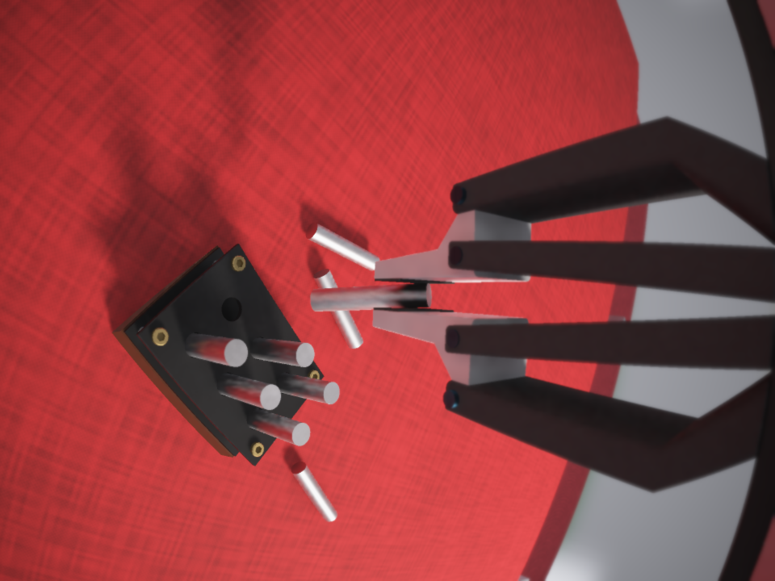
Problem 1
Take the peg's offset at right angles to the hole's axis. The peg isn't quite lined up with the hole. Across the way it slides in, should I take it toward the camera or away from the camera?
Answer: toward
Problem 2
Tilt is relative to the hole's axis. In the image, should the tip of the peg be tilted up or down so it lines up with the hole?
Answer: up
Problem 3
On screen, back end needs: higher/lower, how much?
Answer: Lower, 3°
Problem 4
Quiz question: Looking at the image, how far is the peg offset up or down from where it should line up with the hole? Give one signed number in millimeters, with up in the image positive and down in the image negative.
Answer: +4 mm
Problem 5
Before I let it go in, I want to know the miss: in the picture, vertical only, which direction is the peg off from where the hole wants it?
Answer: Up
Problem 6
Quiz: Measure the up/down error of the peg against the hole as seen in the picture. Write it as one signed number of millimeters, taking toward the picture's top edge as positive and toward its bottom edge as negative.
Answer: +4 mm
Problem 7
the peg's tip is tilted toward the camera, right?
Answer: yes
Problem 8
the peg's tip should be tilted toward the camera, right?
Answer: no
